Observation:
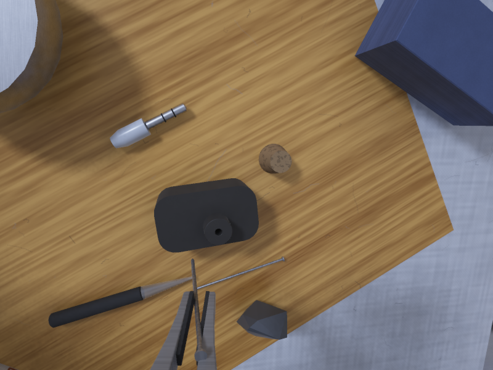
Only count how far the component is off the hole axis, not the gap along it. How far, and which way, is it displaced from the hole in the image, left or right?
18 mm left
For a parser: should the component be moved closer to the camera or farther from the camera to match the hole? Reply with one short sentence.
It should be moved closer to the camera.
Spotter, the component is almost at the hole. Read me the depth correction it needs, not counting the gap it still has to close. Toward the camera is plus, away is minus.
+4 mm
